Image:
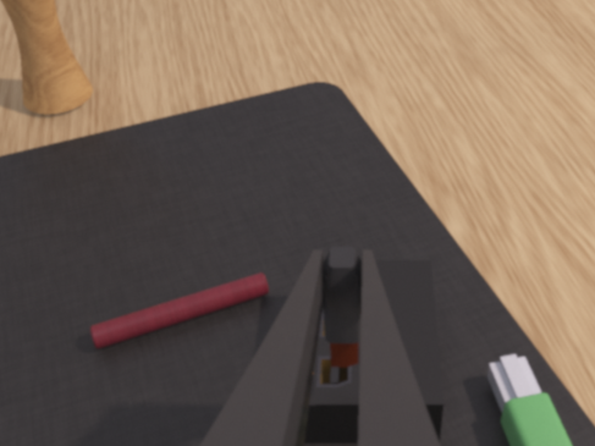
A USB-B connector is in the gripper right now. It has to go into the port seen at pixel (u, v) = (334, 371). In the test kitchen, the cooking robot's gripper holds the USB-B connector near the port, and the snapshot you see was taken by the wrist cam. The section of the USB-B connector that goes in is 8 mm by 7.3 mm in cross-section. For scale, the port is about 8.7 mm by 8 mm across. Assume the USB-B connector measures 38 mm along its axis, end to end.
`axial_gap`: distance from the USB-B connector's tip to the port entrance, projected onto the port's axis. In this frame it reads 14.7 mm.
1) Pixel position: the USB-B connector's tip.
(345, 355)
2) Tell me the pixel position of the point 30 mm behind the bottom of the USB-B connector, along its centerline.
(342, 280)
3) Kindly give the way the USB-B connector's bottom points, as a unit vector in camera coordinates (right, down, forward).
[-0.01, 0.78, 0.63]
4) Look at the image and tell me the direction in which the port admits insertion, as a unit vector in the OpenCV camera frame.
[-0.01, 0.78, 0.63]
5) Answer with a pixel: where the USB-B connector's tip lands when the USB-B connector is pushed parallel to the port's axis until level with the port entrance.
(346, 387)
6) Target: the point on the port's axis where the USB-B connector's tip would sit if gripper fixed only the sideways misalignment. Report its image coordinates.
(332, 339)
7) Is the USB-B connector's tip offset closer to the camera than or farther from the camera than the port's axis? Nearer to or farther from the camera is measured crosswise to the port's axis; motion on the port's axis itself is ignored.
closer
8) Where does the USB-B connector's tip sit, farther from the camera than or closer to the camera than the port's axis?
closer
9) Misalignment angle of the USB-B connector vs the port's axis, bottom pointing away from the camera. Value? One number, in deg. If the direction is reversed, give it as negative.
0
